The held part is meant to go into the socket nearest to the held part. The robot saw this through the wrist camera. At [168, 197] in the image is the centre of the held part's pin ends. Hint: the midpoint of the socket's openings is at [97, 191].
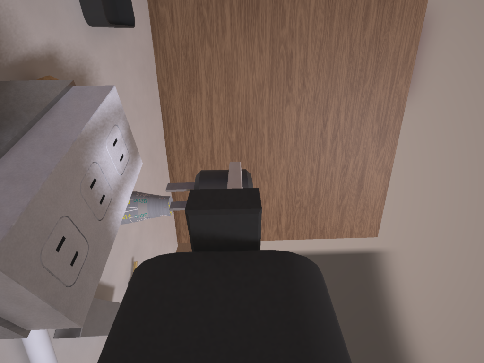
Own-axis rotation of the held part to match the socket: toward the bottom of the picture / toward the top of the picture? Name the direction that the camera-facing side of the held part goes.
Down
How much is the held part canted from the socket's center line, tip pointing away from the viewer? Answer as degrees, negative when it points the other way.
-2
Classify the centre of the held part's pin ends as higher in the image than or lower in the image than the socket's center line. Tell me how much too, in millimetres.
4.0 mm lower
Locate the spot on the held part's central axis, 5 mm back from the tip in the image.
[177, 196]
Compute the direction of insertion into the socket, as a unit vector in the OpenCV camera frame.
[-1.00, 0.02, -0.03]
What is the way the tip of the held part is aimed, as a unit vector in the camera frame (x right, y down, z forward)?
[-1.00, 0.03, -0.06]
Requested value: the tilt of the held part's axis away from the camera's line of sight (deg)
77
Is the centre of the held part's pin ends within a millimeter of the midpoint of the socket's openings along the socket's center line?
No
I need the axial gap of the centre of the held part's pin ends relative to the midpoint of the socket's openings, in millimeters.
38.6
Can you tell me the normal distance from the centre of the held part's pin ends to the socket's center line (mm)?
4.2
